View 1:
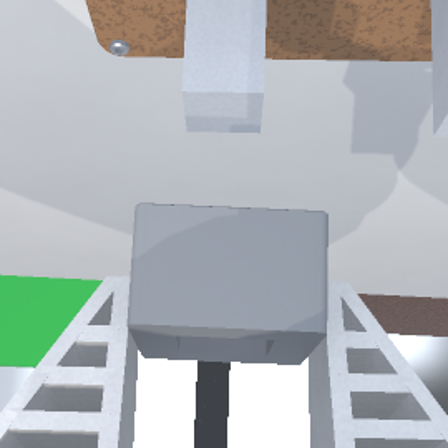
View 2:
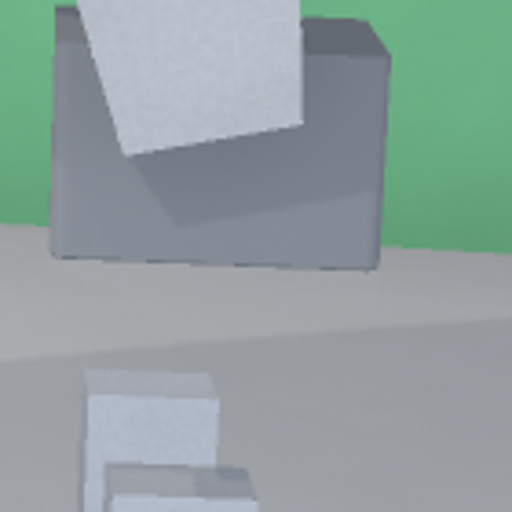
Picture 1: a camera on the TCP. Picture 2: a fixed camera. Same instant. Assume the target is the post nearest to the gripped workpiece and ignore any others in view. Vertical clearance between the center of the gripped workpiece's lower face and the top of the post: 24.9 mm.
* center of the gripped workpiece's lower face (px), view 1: [228, 239]
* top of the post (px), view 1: [223, 113]
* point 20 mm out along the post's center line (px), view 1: [219, 211]
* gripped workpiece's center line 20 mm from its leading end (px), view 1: [224, 343]
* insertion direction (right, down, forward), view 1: [0.04, -0.98, 0.18]
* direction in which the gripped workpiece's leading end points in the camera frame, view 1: [0.05, -0.98, 0.19]
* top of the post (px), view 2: [180, 480]
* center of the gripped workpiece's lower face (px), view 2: [209, 237]
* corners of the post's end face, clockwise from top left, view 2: [104, 462], [245, 467], [258, 500], [112, 494]
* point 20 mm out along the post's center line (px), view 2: [190, 288]
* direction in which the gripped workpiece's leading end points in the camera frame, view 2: [-0.05, 0.93, 0.36]
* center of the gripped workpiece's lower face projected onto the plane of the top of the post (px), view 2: [196, 477]
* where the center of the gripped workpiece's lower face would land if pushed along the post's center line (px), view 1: [232, 118]

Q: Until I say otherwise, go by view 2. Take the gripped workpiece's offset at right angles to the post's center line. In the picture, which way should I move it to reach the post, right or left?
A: left

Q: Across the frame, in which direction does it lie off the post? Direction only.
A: right

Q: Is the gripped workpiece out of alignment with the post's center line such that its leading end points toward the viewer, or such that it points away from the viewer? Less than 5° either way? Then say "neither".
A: neither

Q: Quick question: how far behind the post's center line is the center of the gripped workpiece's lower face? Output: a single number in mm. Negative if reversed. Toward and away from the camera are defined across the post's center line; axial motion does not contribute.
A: 2.0
